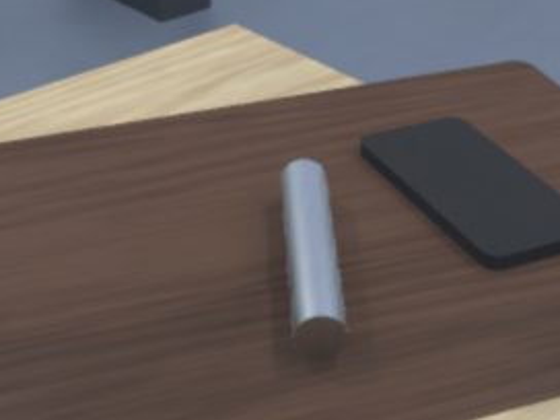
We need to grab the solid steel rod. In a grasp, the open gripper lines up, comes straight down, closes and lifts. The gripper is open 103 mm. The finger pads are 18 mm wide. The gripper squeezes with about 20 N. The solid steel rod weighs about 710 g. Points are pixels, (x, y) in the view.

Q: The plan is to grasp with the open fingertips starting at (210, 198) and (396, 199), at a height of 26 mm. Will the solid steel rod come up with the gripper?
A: No.
